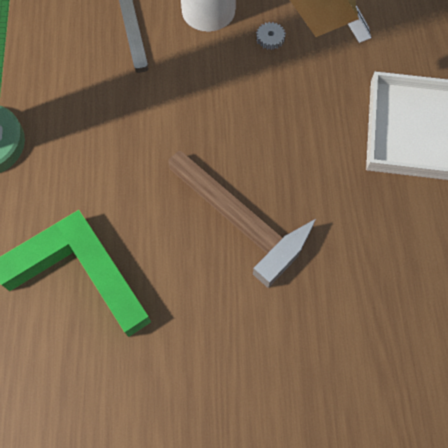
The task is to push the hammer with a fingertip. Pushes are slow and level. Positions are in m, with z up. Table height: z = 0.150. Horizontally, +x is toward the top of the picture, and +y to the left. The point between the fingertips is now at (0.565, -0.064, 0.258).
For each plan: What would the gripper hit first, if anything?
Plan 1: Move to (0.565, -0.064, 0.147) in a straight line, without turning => The table
